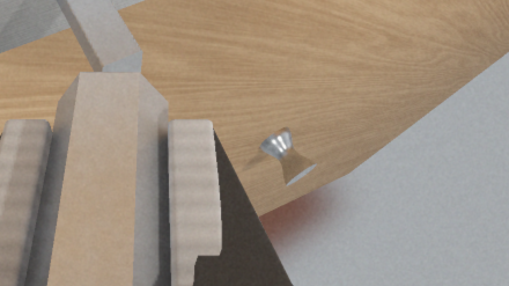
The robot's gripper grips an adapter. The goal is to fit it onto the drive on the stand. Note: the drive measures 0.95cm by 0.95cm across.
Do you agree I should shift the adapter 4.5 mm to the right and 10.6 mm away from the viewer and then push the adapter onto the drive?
No. Swing the adapter's back end 26° to the right and 15° away from the viewer, pivoting on its leading end. Twist it 3° clockwise, as seen from its back end. Then make that move, and push it straight on.
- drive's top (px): (122, 70)
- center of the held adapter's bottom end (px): (113, 100)
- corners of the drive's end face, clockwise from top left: (102, 66), (142, 50), (140, 73), (102, 90)
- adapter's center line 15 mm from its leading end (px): (106, 179)
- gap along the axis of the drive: 10.0 mm
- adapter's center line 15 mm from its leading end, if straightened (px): (152, 173)
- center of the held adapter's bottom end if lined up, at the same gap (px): (144, 107)
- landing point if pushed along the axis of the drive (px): (91, 59)
